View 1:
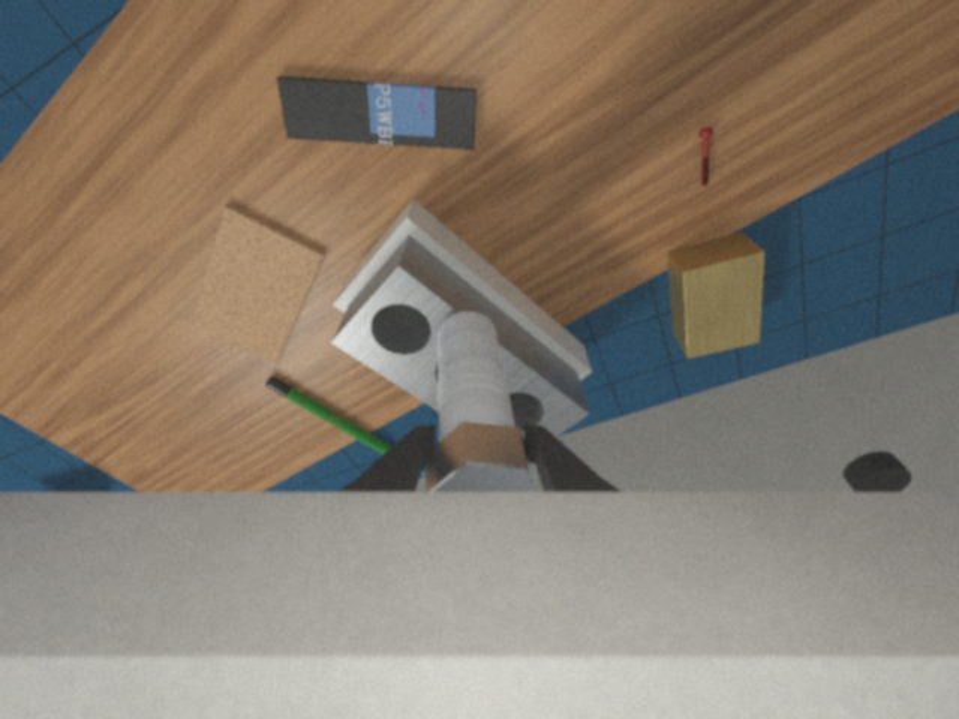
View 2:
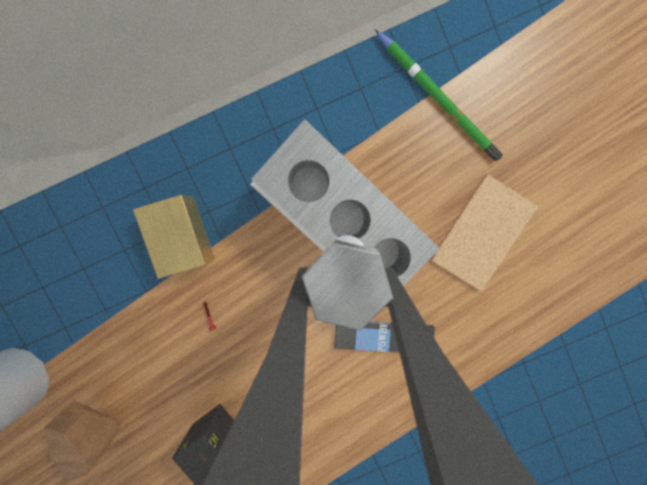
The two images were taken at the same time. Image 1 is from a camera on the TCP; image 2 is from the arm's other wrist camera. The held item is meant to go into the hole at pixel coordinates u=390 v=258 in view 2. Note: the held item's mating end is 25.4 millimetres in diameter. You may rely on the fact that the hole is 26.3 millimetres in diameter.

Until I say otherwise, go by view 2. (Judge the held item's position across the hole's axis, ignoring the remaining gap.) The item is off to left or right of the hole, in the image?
Left
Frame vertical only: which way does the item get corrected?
Toward the bottom
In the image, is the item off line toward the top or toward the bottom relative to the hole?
Toward the top
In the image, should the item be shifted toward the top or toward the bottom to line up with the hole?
Toward the bottom
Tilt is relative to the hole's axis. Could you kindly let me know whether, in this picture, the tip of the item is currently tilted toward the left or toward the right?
The tip is tilted toward the right.
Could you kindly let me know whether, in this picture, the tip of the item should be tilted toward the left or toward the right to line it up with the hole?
The tip should be tilted toward the left.
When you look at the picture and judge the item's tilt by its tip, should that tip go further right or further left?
The tip should go further left.
